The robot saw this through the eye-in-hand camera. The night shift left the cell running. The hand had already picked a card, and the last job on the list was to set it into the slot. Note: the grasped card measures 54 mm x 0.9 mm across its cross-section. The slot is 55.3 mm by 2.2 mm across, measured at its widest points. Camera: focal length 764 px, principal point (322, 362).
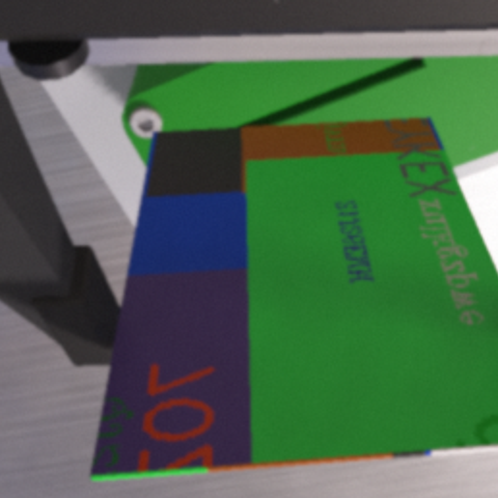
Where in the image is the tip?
(293, 126)
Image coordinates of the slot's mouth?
(295, 110)
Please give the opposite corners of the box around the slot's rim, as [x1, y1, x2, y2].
[175, 55, 423, 160]
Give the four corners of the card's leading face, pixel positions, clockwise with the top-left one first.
(160, 130), (423, 117), (422, 121), (161, 135)
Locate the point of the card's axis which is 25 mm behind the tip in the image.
(301, 189)
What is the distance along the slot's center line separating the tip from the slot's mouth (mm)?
12.4
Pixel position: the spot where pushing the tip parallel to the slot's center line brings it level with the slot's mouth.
(291, 99)
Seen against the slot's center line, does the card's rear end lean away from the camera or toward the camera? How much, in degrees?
0.6° toward
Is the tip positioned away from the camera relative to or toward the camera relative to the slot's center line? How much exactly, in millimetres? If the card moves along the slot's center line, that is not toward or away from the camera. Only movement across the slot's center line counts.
2.4 mm toward
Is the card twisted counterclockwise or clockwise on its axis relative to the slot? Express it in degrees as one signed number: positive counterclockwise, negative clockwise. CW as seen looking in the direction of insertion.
-19.8
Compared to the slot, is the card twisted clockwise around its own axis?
yes
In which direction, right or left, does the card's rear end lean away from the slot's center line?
right
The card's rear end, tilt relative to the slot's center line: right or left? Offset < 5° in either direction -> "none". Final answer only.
none
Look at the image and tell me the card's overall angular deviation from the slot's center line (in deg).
2.0
